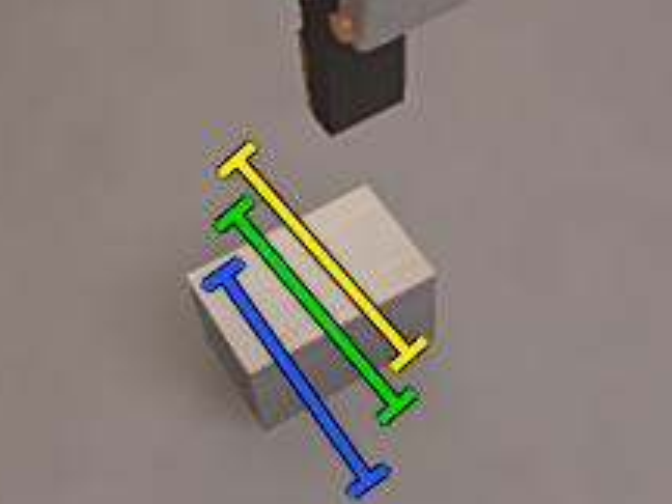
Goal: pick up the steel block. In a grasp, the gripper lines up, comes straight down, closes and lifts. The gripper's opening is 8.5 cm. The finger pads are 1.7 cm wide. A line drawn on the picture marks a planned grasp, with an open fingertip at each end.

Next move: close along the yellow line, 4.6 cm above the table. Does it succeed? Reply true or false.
false
